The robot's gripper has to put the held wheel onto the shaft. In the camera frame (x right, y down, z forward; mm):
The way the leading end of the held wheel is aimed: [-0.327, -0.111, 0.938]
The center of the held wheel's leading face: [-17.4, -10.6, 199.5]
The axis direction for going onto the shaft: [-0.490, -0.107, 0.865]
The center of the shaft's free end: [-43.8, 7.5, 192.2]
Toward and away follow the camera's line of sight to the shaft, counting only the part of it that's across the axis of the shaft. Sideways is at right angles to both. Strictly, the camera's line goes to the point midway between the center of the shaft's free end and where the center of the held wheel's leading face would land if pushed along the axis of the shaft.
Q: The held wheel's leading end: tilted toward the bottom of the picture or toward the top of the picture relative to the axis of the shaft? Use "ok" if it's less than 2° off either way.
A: up

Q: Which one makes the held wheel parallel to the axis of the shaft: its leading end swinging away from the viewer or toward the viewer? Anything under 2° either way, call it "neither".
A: toward

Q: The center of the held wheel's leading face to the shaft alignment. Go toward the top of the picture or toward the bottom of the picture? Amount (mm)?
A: 24.8 mm down

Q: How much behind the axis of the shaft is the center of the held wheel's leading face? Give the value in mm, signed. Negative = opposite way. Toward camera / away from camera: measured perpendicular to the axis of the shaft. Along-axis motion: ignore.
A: +21.0
